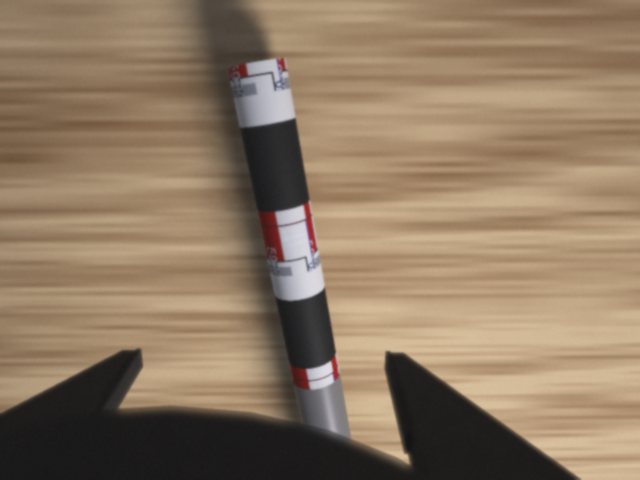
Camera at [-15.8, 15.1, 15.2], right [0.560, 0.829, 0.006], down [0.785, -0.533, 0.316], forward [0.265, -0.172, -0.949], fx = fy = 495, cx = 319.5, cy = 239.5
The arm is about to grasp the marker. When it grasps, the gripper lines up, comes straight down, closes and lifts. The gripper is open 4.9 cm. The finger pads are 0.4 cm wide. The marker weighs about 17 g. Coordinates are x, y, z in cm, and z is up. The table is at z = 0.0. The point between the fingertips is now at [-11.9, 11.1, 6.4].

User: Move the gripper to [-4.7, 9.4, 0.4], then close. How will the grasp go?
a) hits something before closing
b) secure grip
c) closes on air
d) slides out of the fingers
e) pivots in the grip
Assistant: b

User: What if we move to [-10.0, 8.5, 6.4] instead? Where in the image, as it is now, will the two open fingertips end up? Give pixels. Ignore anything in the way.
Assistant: [106, 477] and [328, 478]

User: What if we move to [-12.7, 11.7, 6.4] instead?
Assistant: [136, 314] and [385, 316]

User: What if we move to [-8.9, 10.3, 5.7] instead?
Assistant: [209, 451] and [419, 452]

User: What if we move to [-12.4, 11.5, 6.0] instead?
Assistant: [144, 317] and [382, 320]

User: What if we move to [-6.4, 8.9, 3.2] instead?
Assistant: [238, 468] and [401, 469]
